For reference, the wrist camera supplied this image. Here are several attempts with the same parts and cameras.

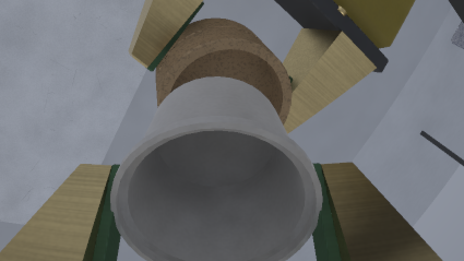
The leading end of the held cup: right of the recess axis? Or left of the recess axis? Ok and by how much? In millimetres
left, 5.2 mm

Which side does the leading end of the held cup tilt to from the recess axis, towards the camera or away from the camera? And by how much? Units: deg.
away, 3°

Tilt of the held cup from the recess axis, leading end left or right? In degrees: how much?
right, 9°
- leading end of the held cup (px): [216, 136]
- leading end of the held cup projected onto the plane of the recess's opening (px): [203, 98]
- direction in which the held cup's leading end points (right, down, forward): [0.01, -0.26, 0.97]

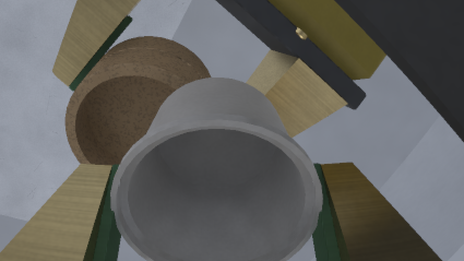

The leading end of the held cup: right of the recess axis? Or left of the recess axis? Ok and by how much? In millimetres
right, 17.7 mm

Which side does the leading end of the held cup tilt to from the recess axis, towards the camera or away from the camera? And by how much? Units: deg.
away, 1°

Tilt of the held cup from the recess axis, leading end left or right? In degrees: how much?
right, 1°
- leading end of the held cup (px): [217, 137]
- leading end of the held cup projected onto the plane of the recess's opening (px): [217, 124]
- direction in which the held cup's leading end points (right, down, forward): [0.02, -0.24, 0.97]

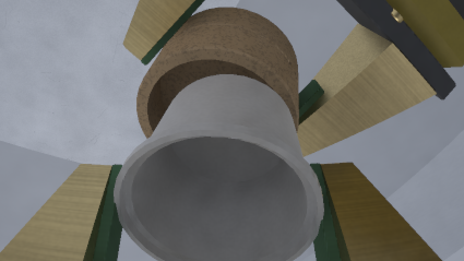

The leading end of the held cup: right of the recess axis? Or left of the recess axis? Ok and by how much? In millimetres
right, 3.6 mm

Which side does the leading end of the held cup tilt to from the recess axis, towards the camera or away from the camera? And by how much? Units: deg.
away, 6°

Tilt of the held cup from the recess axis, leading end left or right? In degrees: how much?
left, 3°
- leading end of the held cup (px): [228, 133]
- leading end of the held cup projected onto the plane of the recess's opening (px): [230, 125]
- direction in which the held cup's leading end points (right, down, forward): [0.12, -0.32, 0.94]

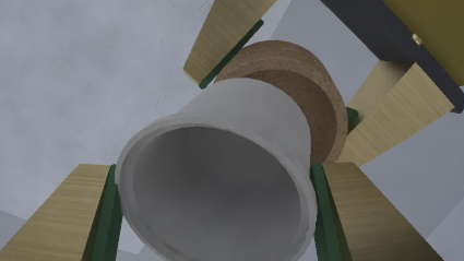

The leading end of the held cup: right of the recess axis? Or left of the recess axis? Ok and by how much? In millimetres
left, 6.3 mm

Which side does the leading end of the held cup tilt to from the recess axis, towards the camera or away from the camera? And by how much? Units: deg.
towards, 5°

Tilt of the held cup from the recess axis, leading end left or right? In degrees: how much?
right, 10°
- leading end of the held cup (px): [245, 138]
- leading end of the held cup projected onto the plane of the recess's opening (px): [248, 119]
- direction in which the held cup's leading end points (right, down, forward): [0.31, -0.23, 0.92]

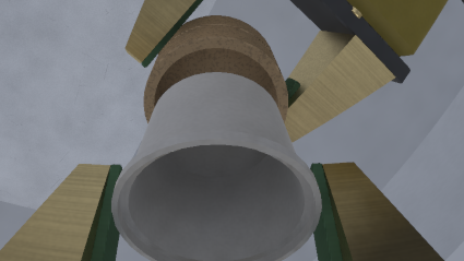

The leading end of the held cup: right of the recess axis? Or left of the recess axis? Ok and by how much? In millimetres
0.0 mm

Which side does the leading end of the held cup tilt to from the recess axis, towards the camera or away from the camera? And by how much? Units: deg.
towards, 7°

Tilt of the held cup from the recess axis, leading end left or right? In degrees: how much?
0°
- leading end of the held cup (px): [216, 129]
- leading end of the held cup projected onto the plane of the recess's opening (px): [216, 99]
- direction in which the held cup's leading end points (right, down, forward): [0.01, -0.38, 0.93]

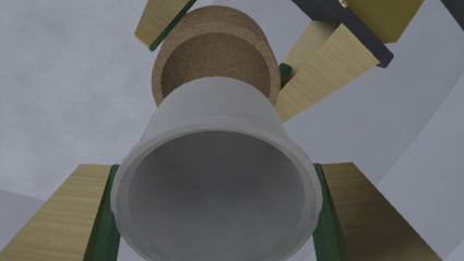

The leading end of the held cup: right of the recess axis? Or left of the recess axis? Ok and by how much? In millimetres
0.0 mm

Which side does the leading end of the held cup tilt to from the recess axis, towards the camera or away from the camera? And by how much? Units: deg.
0°

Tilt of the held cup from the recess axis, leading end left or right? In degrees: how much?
0°
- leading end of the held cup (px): [216, 136]
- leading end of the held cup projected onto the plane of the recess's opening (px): [215, 85]
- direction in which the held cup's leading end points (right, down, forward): [0.01, -0.26, 0.97]

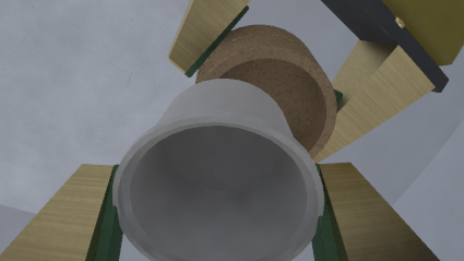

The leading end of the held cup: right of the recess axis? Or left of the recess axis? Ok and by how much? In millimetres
left, 9.8 mm

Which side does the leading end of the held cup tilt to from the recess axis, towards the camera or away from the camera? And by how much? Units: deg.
away, 2°

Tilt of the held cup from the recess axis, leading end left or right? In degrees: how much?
right, 2°
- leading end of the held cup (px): [223, 139]
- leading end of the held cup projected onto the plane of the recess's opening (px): [224, 115]
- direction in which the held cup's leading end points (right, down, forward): [0.08, -0.21, 0.97]

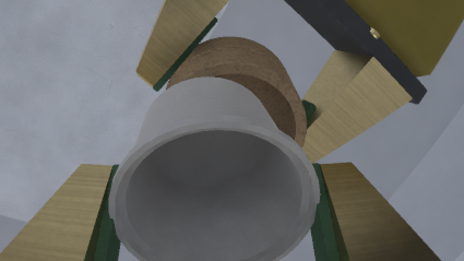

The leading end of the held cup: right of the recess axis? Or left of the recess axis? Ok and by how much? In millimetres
left, 5.9 mm

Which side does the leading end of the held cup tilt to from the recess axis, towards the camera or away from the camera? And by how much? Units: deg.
towards, 1°

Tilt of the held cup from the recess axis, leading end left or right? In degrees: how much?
left, 5°
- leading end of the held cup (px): [206, 136]
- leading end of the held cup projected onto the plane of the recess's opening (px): [207, 118]
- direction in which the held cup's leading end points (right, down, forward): [-0.07, -0.26, 0.96]
